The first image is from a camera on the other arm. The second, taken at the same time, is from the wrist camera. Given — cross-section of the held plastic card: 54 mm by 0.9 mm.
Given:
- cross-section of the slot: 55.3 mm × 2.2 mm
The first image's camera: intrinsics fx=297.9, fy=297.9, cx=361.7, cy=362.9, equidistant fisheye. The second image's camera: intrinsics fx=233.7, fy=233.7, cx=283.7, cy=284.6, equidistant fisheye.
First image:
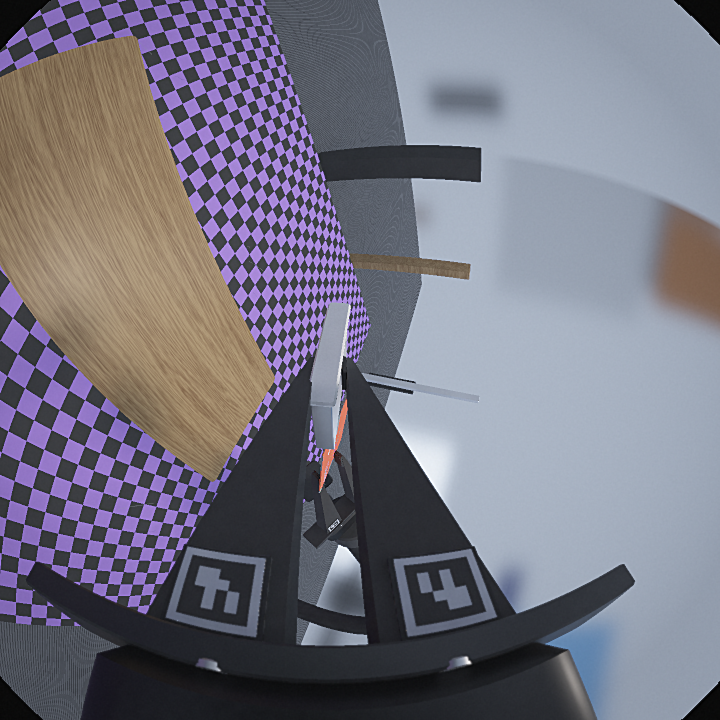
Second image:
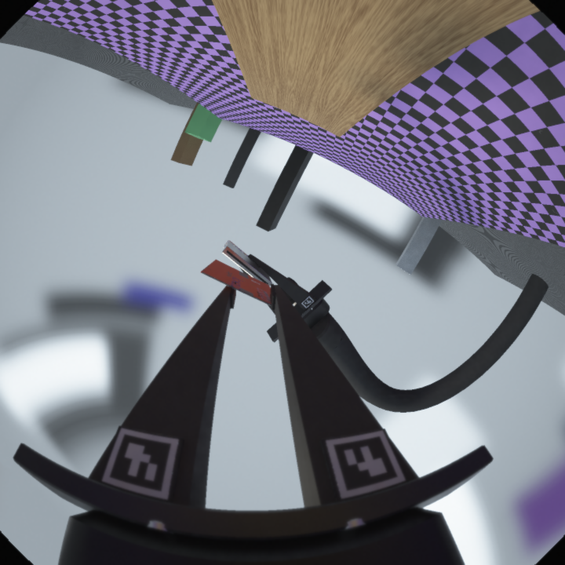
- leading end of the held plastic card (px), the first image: [338, 417]
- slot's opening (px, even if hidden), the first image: [332, 397]
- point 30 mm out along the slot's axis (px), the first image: [334, 427]
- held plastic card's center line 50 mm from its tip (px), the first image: [332, 449]
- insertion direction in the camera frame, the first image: [0.05, -0.70, -0.71]
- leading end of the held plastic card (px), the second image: [242, 272]
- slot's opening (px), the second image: [247, 268]
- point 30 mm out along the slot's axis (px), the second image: [248, 275]
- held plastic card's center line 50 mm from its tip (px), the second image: [243, 282]
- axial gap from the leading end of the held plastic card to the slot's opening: 26.8 mm
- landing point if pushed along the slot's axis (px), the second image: [242, 265]
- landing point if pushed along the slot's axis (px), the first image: [337, 389]

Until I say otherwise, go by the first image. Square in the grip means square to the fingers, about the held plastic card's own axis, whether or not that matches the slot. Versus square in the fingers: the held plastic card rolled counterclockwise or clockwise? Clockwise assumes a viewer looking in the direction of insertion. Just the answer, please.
clockwise

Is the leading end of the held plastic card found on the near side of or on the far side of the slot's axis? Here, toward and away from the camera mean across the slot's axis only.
far side

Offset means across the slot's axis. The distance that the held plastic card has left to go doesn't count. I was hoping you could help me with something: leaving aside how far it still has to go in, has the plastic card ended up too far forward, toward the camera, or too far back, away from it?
back

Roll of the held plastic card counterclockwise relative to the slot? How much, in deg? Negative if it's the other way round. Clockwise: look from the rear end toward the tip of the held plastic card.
13.3

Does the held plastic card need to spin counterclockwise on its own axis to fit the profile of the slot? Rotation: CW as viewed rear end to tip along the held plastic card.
no

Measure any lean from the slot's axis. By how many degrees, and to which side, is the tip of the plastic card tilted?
5.3° to the right

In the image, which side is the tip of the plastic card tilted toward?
Right

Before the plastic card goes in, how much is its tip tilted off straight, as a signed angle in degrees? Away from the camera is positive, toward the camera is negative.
-5.1°

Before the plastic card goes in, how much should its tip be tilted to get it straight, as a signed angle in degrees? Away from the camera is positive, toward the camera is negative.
+5.1°

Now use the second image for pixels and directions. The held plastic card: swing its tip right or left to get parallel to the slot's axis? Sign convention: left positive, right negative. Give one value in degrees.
-0.8

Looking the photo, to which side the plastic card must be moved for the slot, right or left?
Right

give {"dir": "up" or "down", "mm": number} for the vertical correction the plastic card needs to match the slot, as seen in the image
{"dir": "down", "mm": 2.5}

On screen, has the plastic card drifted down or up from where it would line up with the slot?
Up
